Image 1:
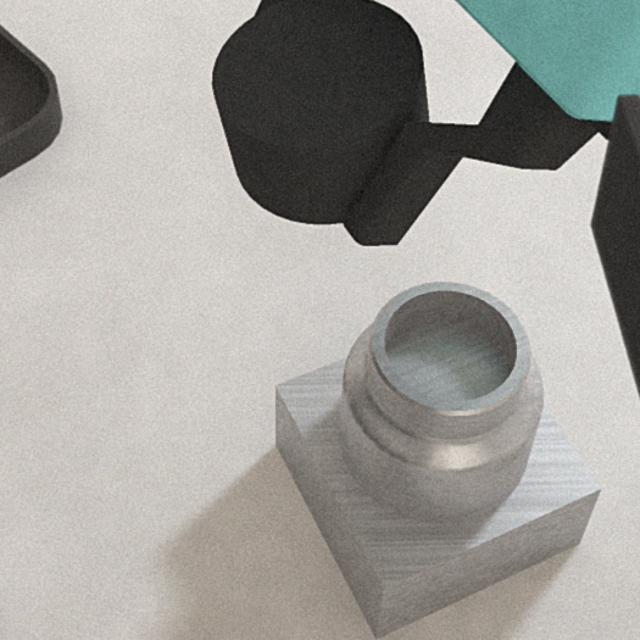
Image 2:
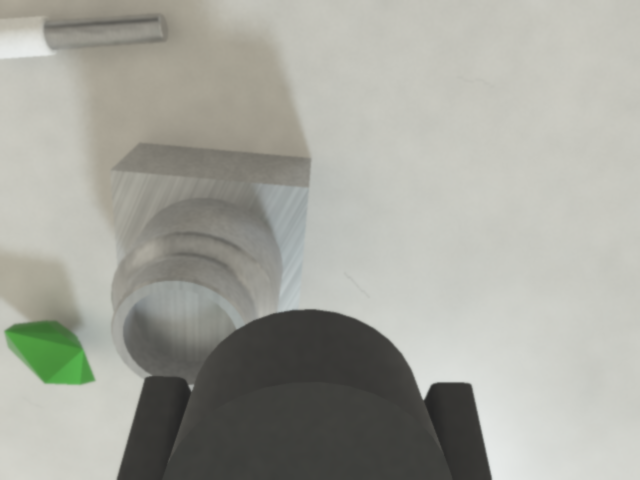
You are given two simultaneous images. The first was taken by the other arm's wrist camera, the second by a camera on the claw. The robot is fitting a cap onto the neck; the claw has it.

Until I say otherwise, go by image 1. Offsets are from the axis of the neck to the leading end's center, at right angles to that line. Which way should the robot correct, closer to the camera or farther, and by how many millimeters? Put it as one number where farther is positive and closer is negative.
-18.4 mm
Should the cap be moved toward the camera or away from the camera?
toward the camera
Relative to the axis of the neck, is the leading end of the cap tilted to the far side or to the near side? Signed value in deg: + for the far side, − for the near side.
4
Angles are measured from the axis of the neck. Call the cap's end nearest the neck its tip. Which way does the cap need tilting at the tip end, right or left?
Left
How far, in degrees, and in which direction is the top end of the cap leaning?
9° to the left
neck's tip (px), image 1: [450, 343]
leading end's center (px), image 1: [332, 146]
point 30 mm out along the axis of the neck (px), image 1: [466, 258]
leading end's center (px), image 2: [305, 414]
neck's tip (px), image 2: [180, 339]
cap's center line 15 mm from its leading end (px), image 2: [307, 470]
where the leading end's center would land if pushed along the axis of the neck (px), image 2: [311, 299]
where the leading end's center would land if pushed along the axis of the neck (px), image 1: [326, 262]
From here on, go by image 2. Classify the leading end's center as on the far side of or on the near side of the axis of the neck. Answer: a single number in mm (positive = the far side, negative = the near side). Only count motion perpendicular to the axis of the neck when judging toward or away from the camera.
-19.5
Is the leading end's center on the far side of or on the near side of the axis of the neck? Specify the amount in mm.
near side, 19.5 mm
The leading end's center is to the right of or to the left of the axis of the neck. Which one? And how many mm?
right, 28.9 mm
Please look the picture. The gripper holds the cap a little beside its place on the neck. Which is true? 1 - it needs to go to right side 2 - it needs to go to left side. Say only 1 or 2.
2
